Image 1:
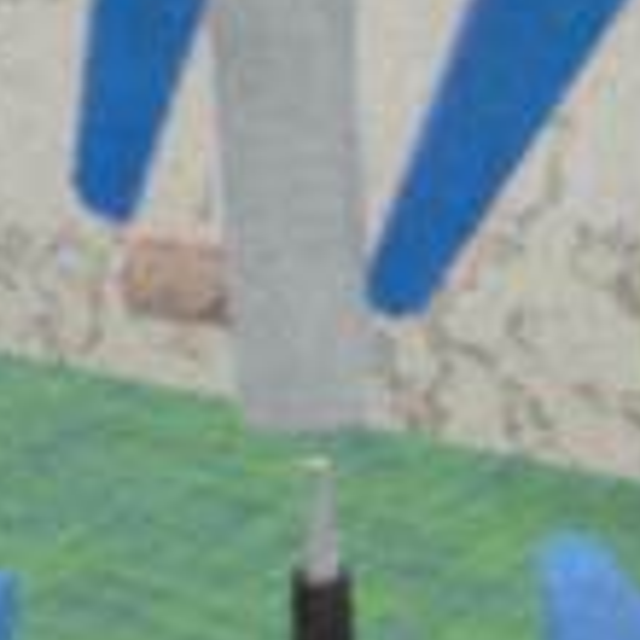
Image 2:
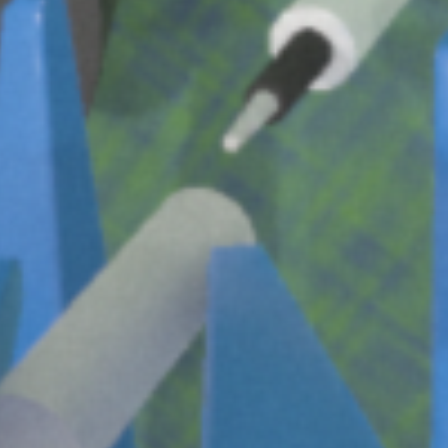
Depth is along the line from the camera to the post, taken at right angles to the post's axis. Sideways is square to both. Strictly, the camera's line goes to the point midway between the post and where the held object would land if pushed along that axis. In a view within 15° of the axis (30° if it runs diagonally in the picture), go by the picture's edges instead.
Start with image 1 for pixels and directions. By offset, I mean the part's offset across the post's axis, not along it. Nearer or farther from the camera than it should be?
nearer
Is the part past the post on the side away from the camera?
No
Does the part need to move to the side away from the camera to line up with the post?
Yes
